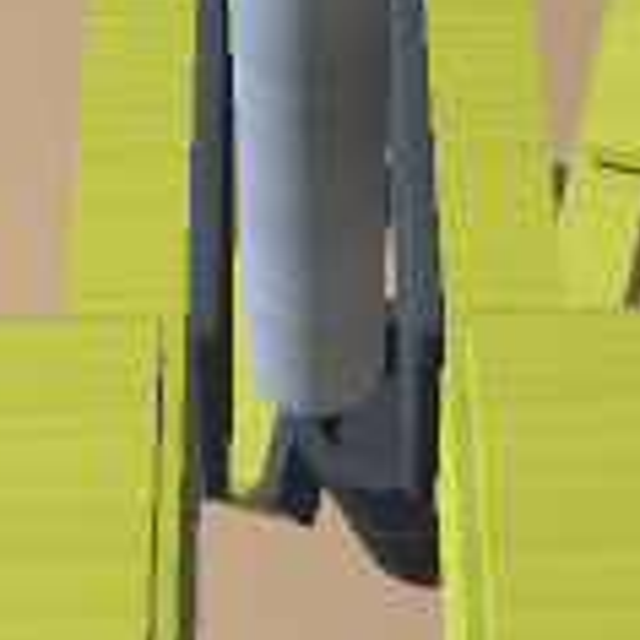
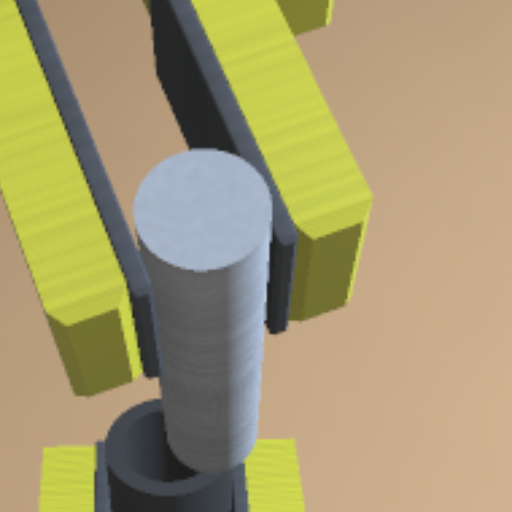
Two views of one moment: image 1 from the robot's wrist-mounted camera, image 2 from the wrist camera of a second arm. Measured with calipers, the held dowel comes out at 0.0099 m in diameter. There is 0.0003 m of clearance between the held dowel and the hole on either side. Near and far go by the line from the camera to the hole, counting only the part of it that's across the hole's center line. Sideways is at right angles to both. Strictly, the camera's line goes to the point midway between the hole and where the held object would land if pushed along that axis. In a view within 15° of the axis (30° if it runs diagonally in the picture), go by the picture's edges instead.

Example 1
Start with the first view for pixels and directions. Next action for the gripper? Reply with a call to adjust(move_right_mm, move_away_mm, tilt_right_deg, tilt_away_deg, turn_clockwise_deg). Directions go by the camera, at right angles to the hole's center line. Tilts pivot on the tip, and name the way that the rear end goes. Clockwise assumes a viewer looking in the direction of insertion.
adjust(3.2, -3.6, -15, -14, 0)
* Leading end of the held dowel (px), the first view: [316, 359]
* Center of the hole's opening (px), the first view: [382, 392]
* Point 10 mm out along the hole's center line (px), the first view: [364, 354]
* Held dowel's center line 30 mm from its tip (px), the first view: [311, 80]
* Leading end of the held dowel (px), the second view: [211, 429]
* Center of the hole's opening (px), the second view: [168, 444]
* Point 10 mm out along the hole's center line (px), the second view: [166, 383]
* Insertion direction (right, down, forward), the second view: [0.03, 0.64, 0.77]
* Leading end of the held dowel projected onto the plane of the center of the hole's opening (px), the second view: [211, 447]
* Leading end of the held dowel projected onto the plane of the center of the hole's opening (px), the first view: [322, 370]
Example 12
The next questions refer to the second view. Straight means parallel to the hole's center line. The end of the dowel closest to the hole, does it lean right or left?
It leans right.
